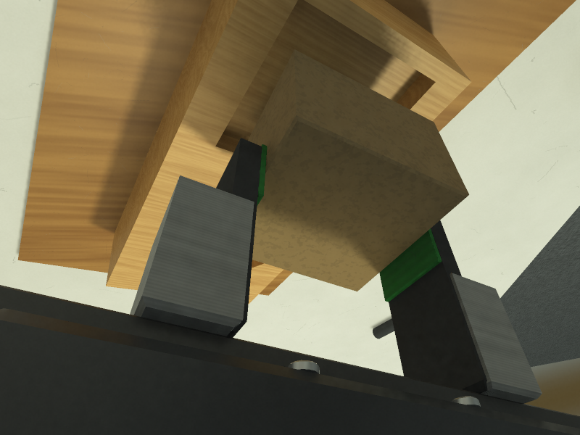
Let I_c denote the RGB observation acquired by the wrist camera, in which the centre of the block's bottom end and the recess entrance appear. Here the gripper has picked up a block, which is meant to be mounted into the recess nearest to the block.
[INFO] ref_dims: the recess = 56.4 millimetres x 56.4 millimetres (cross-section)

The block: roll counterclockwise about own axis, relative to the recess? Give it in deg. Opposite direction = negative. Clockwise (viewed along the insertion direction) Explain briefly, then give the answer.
Across its leading end, its midline runs from (259, 120) to (383, 174)
Matched to the recess, that would run from (262, 115) to (380, 177)
So it's rolled about 4° counterclockwise
Answer: +4
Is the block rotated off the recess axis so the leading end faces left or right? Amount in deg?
Right, 7°
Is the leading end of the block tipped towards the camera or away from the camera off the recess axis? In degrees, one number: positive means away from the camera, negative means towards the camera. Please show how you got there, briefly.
If it were straight, the block would be seen about 44° from end-on
It's seen about 36° from end-on
Its rear end leans 44 - 36 = 8° towards the camera, so its leading end points away from the camera
Answer: +8
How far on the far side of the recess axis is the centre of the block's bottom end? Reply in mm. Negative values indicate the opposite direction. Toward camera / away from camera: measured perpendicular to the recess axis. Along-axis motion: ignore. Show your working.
Leading end at (325, 149), recess at (322, 114)
Gap along the axis ≈ 12.4 mm
Pushed straight in, it lands at (318, 126)
Its miss has a component of 9.0 px away from the camera
Scale that way ≈ 2.22 px/mm
Offset = 9.0 / 2.22 = 4.1 mm
Answer: +4.1
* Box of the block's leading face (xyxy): [232, 51, 430, 216]
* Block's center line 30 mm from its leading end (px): (332, 211)
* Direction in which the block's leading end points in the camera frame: [0.00, -0.72, 0.69]
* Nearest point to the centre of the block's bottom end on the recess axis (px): (330, 137)
